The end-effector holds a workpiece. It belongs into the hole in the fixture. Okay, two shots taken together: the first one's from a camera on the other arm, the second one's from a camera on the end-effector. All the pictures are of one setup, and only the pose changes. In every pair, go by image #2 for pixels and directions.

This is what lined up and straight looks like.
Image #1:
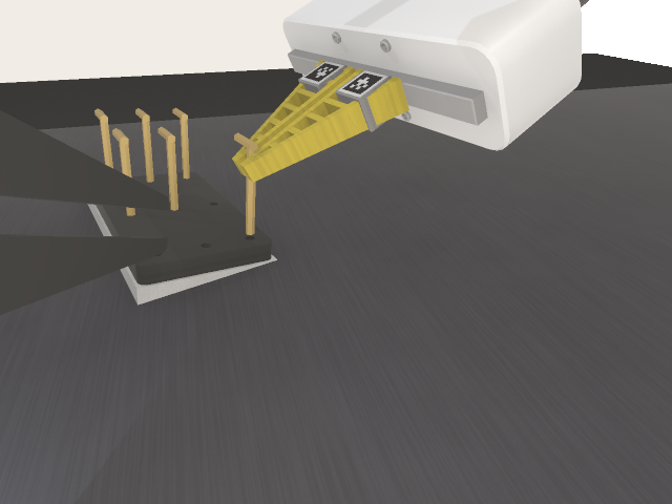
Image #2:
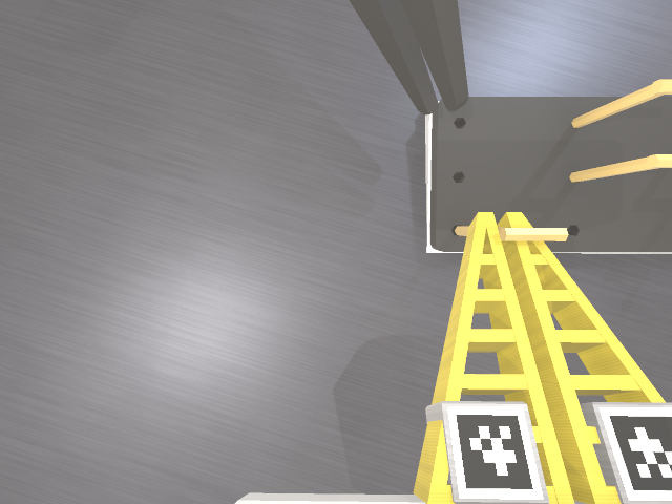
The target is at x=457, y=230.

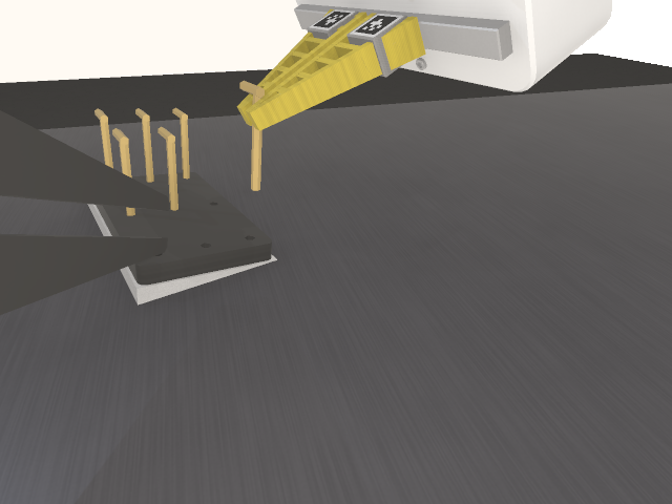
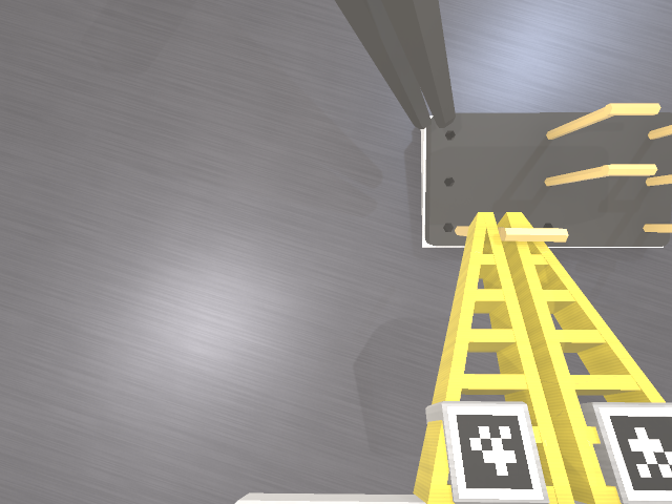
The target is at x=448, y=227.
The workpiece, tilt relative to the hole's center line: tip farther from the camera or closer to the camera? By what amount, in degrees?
0.0°

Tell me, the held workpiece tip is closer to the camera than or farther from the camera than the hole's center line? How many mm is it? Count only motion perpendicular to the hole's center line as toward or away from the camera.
closer, 3.0 mm

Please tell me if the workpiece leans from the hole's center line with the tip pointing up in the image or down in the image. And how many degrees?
0.0°

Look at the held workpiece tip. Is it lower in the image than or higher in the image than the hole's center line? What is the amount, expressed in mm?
lower, 0.9 mm

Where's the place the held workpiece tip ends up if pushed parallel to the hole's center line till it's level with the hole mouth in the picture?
x=441, y=229

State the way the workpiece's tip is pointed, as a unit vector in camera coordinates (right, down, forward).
[0.01, -0.06, 1.00]

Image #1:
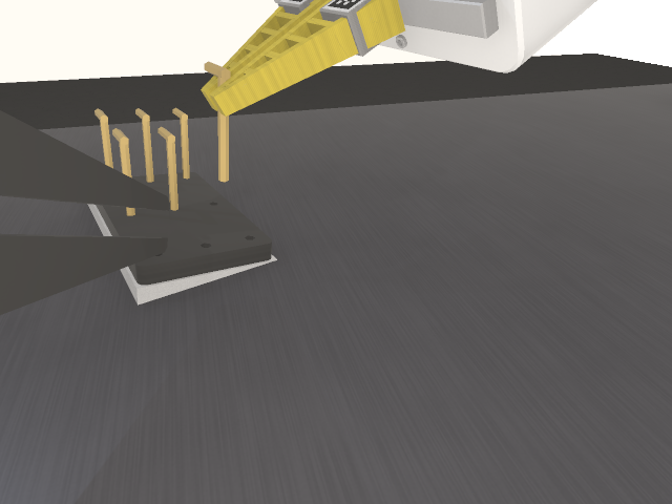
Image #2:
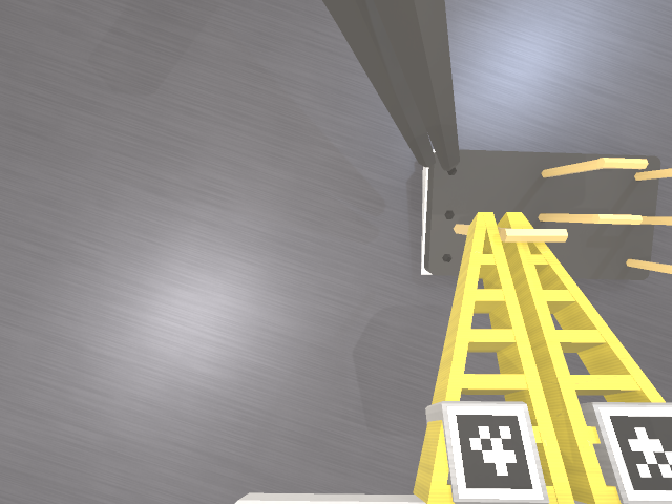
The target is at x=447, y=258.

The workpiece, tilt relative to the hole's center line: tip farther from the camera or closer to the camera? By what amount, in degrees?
farther, 1.2°

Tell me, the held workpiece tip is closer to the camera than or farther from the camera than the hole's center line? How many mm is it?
closer, 10.0 mm

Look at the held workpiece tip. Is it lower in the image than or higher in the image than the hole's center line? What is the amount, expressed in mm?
higher, 12.7 mm

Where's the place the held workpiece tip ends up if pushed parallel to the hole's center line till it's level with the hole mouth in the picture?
x=433, y=225

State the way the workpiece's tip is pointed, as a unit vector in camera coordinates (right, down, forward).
[0.00, -0.08, 1.00]

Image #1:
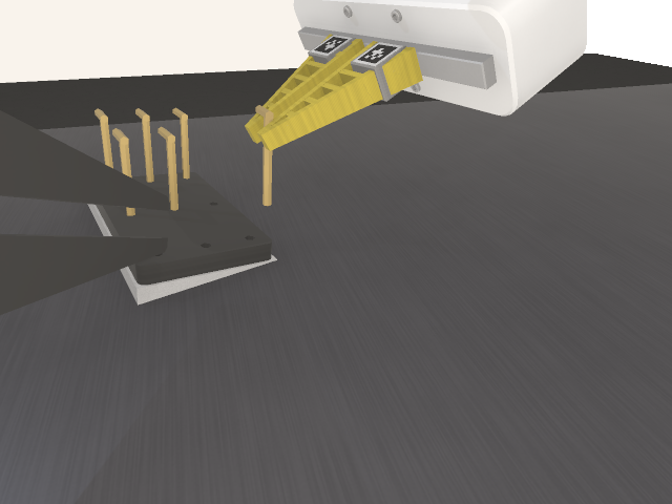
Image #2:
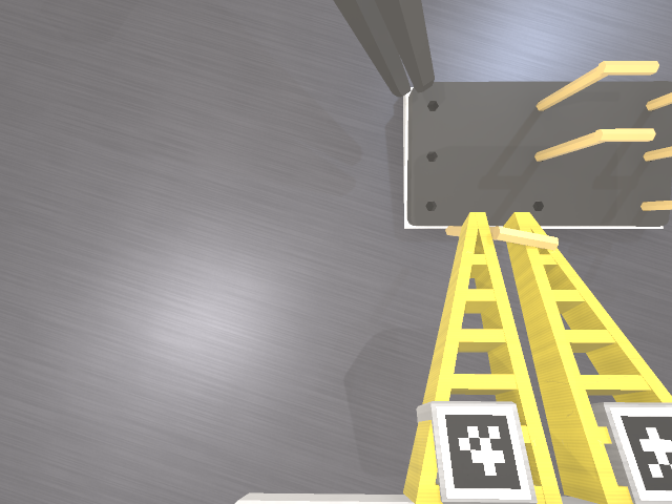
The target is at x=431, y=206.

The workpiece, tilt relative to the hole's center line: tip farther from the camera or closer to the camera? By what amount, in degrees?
closer, 2.3°

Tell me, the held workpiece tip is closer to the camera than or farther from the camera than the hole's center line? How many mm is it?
farther, 3.4 mm

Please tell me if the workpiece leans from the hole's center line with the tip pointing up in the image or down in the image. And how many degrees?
down, 0.1°

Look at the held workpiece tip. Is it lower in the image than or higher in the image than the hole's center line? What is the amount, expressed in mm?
lower, 9.8 mm

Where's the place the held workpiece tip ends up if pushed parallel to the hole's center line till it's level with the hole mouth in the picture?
x=440, y=230

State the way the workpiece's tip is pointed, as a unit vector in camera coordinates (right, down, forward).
[-0.03, -0.06, 1.00]
